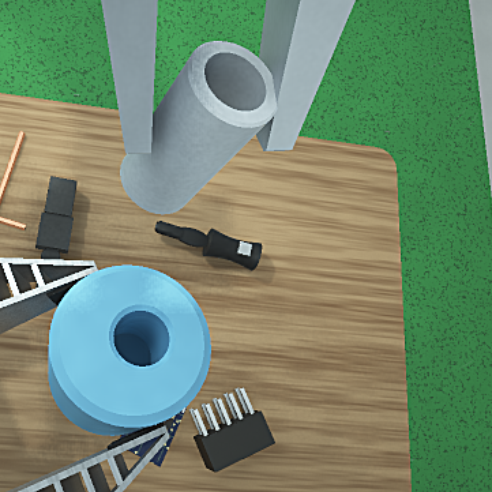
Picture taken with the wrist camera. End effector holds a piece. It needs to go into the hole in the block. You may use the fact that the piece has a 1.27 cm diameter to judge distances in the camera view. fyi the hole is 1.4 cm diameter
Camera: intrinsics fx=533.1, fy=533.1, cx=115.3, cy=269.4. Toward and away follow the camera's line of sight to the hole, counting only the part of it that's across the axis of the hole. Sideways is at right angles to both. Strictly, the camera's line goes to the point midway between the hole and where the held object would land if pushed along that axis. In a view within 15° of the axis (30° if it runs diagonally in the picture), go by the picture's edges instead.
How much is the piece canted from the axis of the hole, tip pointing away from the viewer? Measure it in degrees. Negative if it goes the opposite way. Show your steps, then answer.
If it were straight, the piece would be seen about 31° from end-on
It's seen about 37° from end-on
Its rear end leans 37 - 31 = 6° away from the viewer, so its tip points toward the viewer
Final answer: -6
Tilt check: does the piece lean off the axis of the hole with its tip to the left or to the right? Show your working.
Tip at [156, 179]
20 mm back along its center line: [215, 105]
If it were straight, that would be at [186, 102]
The difference has a component of 26.8 px to the right
At about 7.67 px/mm, that's 26.8 / 7.67 = 3.5 mm
Its rear end leans asin(3.5 / 20) = 10° that way, so its tip points to the left
Final answer: left
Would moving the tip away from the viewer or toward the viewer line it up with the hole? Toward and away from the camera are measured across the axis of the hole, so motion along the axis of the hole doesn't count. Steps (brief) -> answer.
Tip at [156, 179], hole at [142, 336]
Gap along the axis ≈ 49.9 mm
Pushed straight in, it lands at [118, 277]
Its miss has a component of 40.8 px away from the viewer
Scale that way ≈ 3.85 px/mm
Offset = 40.8 / 3.85 = 10.6 mm
Final answer: toward
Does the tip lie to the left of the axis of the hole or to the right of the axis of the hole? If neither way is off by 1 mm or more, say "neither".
left
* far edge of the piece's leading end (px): [171, 152]
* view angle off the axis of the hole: 16 deg
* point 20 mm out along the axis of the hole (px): [158, 316]
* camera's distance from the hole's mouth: 13.1 cm
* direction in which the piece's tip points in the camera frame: [-0.32, 0.33, 0.89]
